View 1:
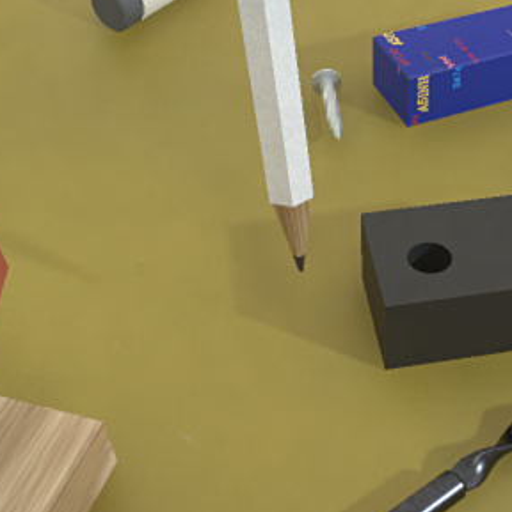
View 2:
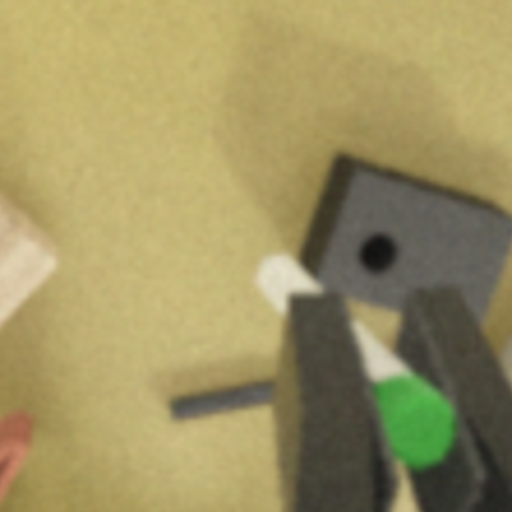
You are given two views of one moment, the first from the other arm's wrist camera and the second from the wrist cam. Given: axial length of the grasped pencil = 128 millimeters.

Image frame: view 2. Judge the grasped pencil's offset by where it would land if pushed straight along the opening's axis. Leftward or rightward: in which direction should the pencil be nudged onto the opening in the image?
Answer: Rightward

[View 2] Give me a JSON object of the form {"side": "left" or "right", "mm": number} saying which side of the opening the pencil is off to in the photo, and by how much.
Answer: {"side": "left", "mm": 31.4}

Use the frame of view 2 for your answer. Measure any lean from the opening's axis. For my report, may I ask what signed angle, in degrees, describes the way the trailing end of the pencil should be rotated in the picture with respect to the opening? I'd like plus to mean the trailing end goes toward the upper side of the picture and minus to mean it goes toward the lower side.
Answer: -7°

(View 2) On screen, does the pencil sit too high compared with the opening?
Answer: Yes
